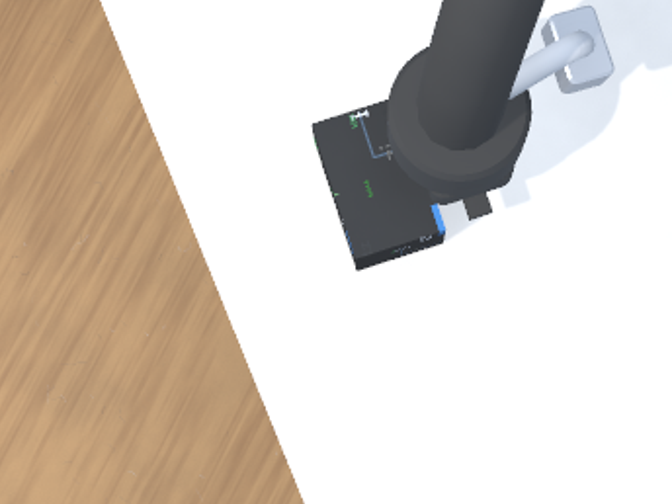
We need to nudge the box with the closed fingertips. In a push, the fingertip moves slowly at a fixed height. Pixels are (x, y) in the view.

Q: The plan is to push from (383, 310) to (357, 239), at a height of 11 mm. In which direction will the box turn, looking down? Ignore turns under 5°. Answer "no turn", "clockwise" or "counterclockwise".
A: clockwise
